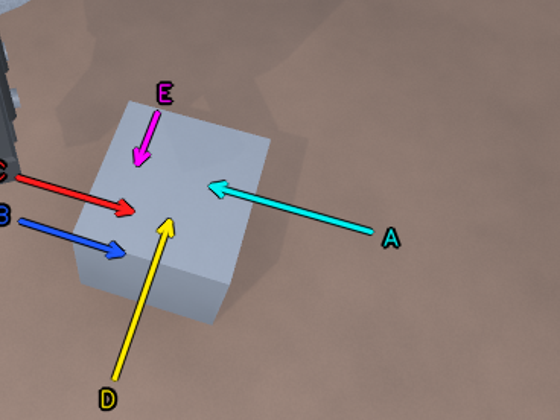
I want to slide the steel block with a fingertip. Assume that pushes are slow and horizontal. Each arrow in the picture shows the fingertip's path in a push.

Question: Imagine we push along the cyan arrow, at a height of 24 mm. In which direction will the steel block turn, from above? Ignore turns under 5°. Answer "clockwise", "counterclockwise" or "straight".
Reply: counterclockwise
